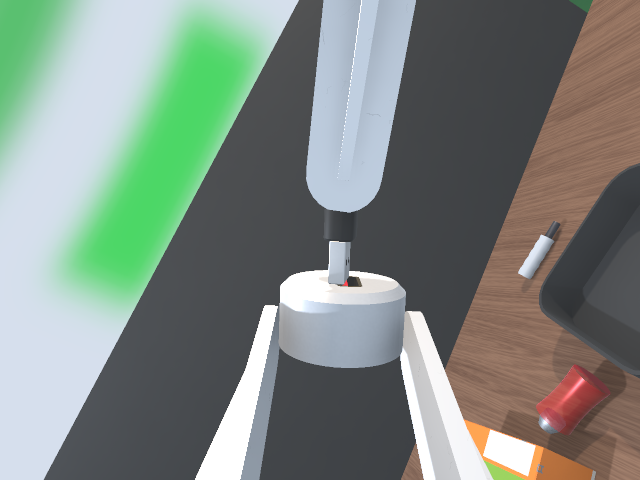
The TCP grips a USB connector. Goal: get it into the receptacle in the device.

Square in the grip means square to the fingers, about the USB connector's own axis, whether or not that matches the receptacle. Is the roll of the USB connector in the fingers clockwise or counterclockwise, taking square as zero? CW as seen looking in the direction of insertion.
Clockwise

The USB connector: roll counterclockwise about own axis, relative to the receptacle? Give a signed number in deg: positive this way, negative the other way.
-10
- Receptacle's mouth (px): [348, 281]
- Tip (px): [338, 280]
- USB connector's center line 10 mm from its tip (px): [340, 245]
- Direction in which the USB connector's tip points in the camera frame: [-0.04, 0.99, 0.12]
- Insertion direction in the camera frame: [-0.04, 0.99, 0.12]
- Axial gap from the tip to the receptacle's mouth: 0 mm
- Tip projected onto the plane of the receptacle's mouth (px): [338, 280]
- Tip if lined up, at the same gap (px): [348, 280]
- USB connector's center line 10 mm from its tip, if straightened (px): [340, 245]
